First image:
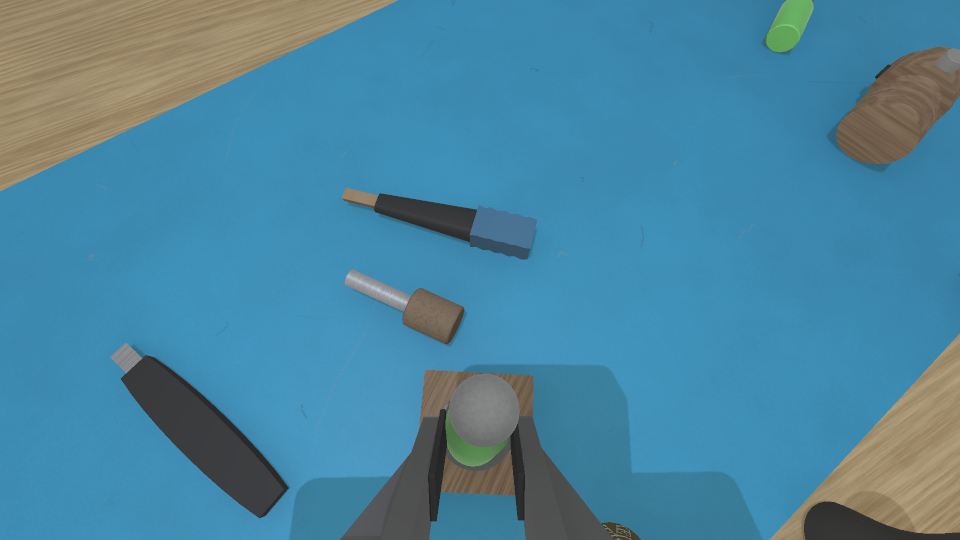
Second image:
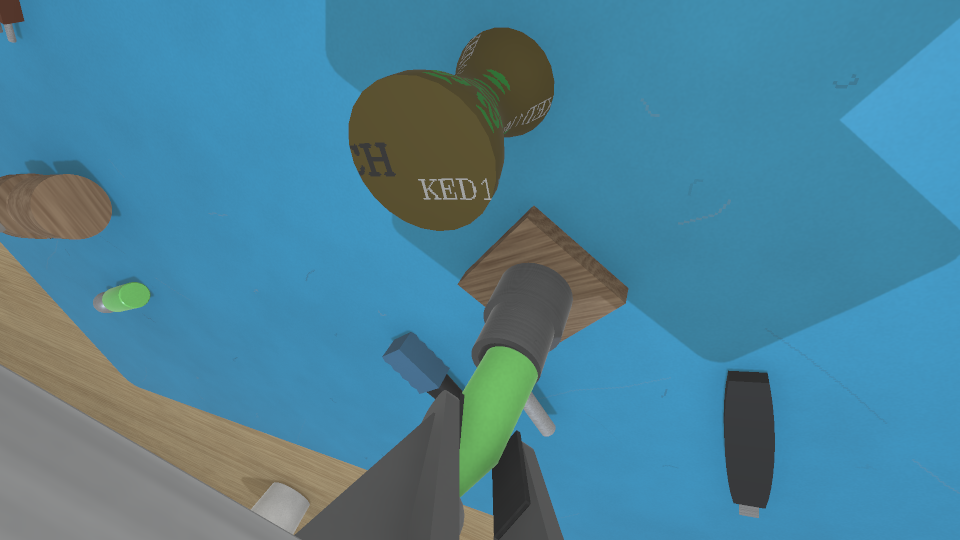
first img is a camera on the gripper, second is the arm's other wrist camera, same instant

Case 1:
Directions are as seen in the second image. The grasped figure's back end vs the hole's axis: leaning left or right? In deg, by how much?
Left, 4.8°
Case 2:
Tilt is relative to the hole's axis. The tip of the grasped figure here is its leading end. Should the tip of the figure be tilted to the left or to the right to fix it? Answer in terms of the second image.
The tip should be tilted to the left.
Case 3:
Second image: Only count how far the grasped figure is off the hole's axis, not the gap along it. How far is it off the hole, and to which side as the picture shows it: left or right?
1.6 mm to the right
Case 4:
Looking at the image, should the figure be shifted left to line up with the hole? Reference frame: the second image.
Yes
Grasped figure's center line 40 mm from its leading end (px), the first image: (485, 407)
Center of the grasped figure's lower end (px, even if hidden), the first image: (473, 436)
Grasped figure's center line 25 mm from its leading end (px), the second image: (463, 456)
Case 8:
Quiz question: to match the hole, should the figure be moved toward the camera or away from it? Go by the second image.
Away from it
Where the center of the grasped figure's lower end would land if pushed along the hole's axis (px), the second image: (513, 362)
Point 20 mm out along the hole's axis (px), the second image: (475, 433)
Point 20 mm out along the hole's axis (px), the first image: (477, 423)
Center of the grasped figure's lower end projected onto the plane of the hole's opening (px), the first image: (473, 436)
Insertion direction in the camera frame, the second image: [0.35, -0.60, 0.72]
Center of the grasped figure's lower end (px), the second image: (511, 364)
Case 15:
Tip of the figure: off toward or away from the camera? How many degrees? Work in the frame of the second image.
Toward, 4.5°
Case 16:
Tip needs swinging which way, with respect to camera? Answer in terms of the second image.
Away from the camera.
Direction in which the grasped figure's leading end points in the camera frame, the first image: [-0.08, 0.46, 0.89]
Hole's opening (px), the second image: (505, 364)
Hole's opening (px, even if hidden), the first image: (476, 426)
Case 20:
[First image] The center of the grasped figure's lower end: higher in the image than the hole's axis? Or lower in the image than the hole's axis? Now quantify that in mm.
Lower, 2.4 mm
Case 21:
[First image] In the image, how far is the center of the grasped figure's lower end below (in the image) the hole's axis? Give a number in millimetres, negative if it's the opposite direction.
+2.4
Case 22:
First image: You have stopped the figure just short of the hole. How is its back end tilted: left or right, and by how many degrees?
Right, 2.9°
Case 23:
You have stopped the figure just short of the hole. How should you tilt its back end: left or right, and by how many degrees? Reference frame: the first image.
Left, 2.9°
